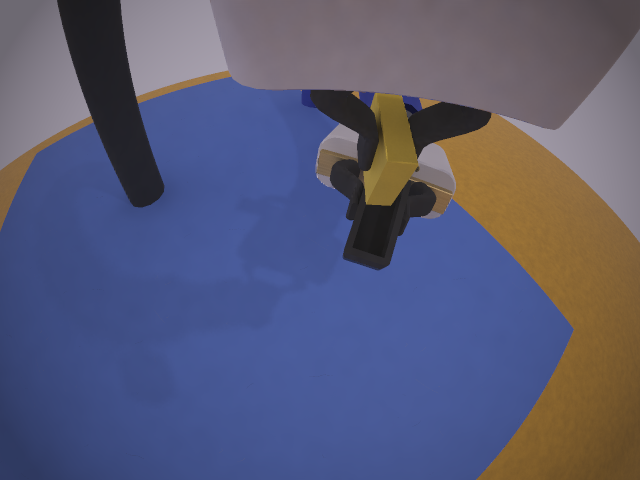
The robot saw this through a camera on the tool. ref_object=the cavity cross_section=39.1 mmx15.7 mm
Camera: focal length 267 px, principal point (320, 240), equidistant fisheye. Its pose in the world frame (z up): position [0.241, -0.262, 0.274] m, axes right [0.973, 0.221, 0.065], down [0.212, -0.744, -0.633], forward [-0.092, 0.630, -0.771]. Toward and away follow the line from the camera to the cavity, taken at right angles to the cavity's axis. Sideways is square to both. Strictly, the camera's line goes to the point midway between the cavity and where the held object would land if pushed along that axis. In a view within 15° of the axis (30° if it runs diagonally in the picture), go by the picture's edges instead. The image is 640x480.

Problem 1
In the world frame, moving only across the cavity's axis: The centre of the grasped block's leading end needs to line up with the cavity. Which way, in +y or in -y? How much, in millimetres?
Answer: -y, 13.4 mm
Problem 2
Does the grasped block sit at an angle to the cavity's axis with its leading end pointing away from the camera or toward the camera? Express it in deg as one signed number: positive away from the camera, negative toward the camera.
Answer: -9
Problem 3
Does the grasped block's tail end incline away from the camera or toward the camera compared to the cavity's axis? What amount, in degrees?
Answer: Away, 9°
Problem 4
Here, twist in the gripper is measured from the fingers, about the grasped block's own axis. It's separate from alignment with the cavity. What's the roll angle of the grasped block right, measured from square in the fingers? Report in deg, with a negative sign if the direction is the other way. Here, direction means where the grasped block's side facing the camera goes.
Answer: 0
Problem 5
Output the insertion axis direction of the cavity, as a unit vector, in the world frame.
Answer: [0.00, 0.48, -0.88]
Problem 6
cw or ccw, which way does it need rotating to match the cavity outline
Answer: cw
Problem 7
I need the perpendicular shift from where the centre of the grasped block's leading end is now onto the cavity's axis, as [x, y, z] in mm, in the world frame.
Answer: [6.9, -13.4, -7.3]
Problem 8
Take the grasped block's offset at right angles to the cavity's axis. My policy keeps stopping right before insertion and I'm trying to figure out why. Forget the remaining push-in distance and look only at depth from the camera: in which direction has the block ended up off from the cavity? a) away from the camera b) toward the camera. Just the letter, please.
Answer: a
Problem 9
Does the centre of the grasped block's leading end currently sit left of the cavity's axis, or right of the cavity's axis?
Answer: Left
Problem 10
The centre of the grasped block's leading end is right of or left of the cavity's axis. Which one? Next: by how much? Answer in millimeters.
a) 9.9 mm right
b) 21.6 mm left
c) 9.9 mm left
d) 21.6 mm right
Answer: c
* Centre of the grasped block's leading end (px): (374, 171)
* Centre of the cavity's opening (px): (379, 214)
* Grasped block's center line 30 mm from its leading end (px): (394, 127)
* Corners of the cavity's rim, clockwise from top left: (374, 174), (404, 184), (384, 258), (352, 247)
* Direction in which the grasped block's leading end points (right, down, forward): [-0.06, 0.31, 0.95]
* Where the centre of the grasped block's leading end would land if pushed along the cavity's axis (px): (371, 182)
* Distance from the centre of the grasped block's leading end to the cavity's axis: 16.7 mm
